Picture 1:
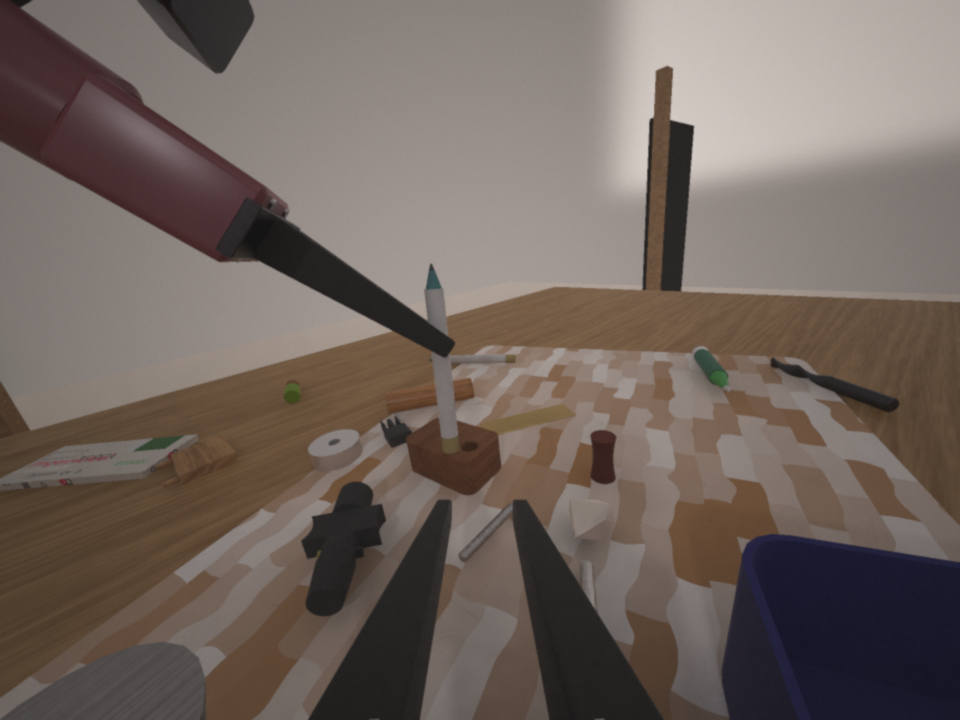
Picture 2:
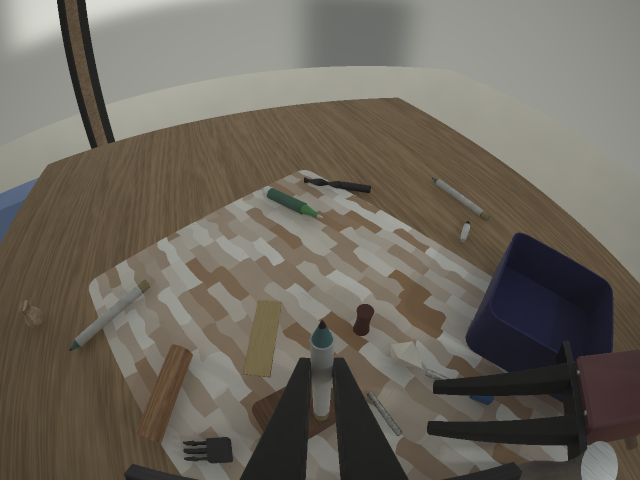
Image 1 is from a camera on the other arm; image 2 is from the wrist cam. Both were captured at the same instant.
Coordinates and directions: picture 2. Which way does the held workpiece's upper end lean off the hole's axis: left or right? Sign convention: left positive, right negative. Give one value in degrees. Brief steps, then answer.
Leading end at [321, 414]
50 mm back along its center line: [321, 389]
If it were straight, that would be at [323, 393]
The difference has a component of 2.0 px left
At about 1.62 px/mm, that's 2.0 / 1.62 = 1.2 mm
Its upper end leans asin(1.2 / 50) = 1° that way, so its leading end points right
=> +1
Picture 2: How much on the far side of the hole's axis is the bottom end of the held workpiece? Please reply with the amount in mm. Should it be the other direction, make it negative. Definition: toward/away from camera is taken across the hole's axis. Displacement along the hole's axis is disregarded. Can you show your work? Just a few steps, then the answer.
Picture 2: leading end at [321, 414], hole at [321, 398]
Picture 1: leading end at [451, 450], hole at [468, 445]
Let g be the gap along the axis, d the offset away from picture 2's camera, and s the offset to the right in picture 2
s ≈ 1.1 mm
In picture 2 it looks -12.0 mm out along the axis: 0.32 g + 0.95 d - 0.01 s = -12.0
In picture 1 it looks -1.2 mm out along the axis: 0.84 g + 0.08 d - 0.53 s = -1.2
Solving: g = 0.5 mm, d = -12.8 mm
=> -12.8
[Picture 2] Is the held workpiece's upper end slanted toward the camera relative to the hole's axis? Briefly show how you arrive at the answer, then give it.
Leading end at [321, 414]
50 mm back along its center line: [321, 389]
If it were straight, that would be at [323, 393]
The difference has a component of 3.4 px away from the camera
At about 1.47 px/mm, that's 3.4 / 1.47 = 2.3 mm
Its upper end leans asin(2.3 / 50) = 3° that way, so its leading end points toward the camera
=> No
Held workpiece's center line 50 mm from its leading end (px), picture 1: [444, 383]
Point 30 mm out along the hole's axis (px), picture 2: [322, 385]
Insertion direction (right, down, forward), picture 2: [-0.02, 0.74, 0.68]
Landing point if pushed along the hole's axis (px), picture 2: [321, 414]
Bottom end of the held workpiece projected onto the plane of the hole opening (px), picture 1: [451, 450]
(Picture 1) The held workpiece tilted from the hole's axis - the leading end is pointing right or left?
Left
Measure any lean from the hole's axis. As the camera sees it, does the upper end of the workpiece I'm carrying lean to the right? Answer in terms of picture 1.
Yes
